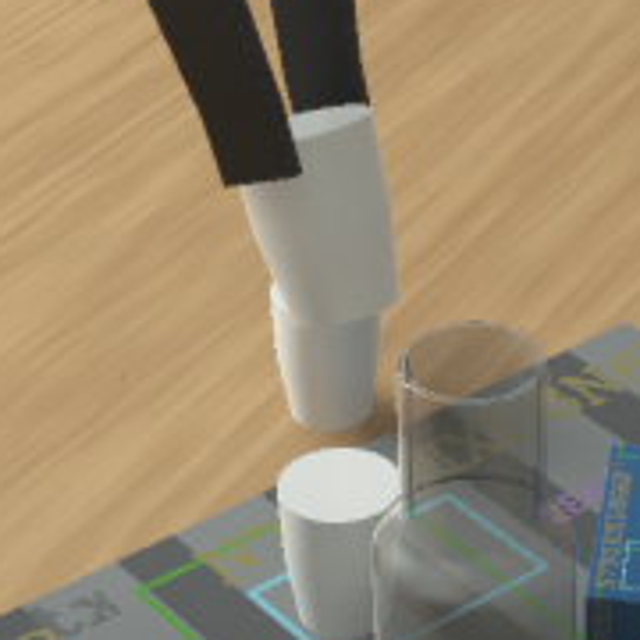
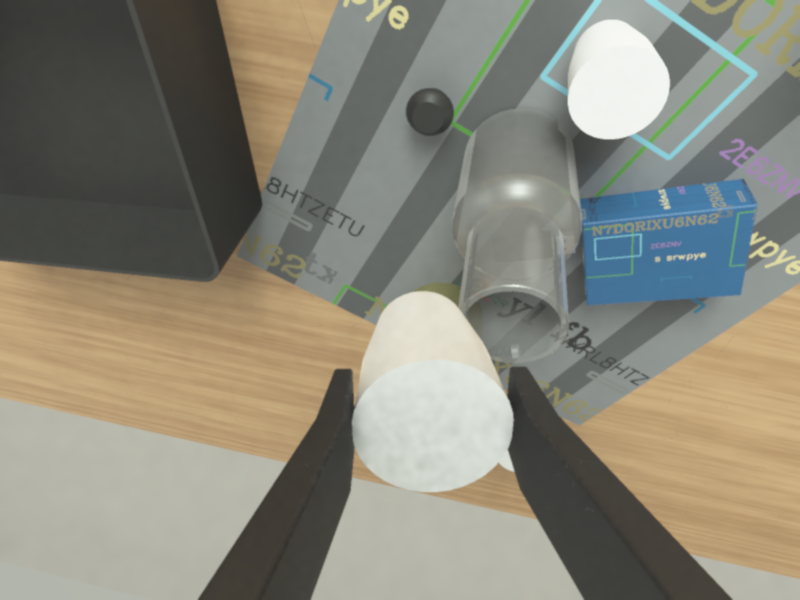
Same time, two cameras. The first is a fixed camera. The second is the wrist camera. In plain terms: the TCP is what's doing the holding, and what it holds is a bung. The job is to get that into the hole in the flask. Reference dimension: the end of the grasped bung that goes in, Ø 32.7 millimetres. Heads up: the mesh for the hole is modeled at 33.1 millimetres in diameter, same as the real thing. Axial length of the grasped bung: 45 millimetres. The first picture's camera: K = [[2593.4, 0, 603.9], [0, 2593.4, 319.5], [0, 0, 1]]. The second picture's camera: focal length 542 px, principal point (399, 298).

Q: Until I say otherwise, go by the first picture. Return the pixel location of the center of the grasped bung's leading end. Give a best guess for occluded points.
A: (346, 309)
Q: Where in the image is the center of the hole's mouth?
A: (472, 361)
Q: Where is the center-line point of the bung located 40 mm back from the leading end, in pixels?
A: (304, 147)
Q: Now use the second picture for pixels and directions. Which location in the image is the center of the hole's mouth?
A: (511, 327)
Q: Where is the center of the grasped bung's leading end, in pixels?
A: (421, 332)
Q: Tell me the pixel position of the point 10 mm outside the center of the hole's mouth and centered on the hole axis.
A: (510, 348)
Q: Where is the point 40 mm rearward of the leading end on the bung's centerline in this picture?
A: (431, 415)
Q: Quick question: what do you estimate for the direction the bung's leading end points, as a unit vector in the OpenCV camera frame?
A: [-0.02, -0.41, 0.91]
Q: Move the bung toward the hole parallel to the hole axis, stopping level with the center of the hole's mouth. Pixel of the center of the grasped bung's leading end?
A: (433, 273)
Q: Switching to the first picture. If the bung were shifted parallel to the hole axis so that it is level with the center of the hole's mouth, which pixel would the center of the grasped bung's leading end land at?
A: (350, 402)
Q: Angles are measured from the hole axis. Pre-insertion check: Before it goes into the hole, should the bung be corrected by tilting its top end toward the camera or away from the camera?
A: Its top end should be tilted 18° toward the camera.
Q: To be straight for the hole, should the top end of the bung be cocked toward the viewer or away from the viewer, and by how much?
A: Toward the viewer, 18°
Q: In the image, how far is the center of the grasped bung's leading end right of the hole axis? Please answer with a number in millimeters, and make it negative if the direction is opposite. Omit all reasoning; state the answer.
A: -30
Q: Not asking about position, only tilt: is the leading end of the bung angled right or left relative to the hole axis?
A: Right
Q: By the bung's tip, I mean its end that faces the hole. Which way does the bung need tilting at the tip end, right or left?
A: Left
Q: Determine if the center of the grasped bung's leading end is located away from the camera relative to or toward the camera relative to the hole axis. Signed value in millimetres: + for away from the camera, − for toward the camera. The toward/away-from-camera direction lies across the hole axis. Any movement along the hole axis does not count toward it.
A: -17
